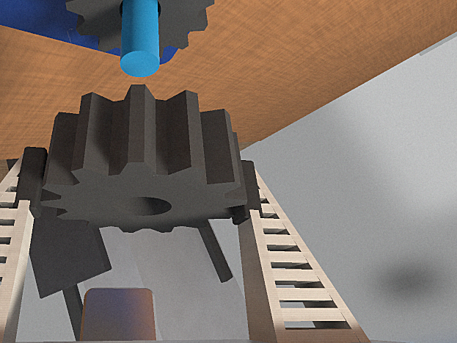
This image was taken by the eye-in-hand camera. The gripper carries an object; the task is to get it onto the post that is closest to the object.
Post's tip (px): (139, 64)
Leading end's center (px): (143, 142)
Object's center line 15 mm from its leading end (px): (143, 186)
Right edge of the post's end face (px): (159, 64)
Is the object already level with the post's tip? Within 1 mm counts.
No
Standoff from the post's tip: 28.1 mm
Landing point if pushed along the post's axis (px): (143, 73)
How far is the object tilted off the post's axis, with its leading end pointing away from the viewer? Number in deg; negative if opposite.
+2
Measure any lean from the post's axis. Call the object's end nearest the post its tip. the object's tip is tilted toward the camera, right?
no
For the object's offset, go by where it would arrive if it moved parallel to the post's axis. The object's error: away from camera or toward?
Away from the camera.
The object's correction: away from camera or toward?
Toward the camera.
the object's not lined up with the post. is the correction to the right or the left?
to the left
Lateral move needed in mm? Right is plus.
-1.4 mm
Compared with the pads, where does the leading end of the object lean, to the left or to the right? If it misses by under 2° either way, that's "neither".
neither
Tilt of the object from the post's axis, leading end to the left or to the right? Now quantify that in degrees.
1° right
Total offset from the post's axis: 4.9 mm
